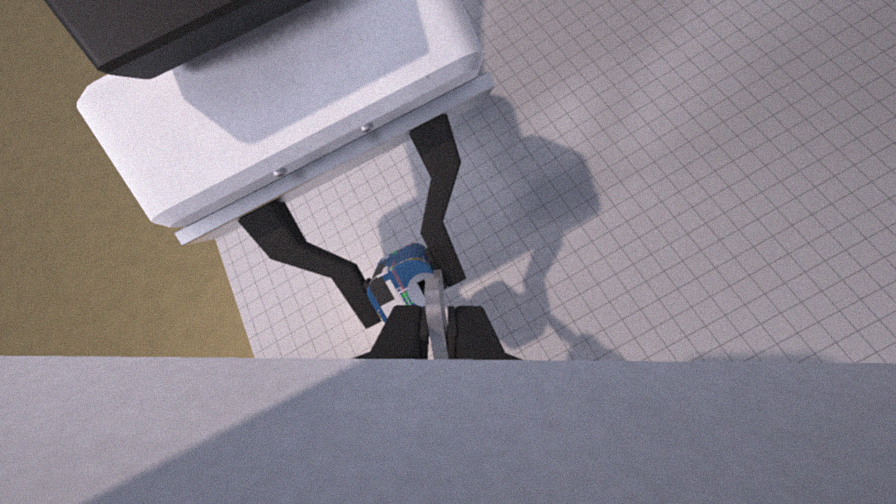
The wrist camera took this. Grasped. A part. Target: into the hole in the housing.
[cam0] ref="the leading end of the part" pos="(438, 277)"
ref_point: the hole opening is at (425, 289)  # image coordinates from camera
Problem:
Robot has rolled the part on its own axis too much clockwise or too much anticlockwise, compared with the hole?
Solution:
clockwise
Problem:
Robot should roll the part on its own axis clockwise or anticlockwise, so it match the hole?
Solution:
anticlockwise
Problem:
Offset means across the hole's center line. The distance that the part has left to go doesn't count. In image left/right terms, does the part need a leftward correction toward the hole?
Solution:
Yes
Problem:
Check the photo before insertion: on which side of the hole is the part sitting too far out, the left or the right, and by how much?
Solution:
The right, 6.1 mm
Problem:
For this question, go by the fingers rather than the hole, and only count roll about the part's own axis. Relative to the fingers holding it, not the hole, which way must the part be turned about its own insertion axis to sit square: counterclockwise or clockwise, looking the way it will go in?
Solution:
Clockwise
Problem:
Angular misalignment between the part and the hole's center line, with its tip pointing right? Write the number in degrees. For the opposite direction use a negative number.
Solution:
4
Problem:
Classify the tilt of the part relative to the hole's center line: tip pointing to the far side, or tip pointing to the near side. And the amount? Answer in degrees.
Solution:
1 degree to the near side
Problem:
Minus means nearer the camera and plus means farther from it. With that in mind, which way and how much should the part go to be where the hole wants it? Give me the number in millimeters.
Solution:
+4.4 mm
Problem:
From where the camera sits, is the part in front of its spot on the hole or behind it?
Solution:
in front
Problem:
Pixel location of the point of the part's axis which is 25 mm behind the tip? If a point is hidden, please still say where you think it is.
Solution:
(438, 300)
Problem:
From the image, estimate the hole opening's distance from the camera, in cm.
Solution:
14.7 cm
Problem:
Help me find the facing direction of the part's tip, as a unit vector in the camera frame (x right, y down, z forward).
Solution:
[-0.02, -0.24, 0.97]
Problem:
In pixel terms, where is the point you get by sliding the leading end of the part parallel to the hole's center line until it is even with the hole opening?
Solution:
(438, 276)
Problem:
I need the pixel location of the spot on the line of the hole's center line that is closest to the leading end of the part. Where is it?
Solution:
(425, 290)
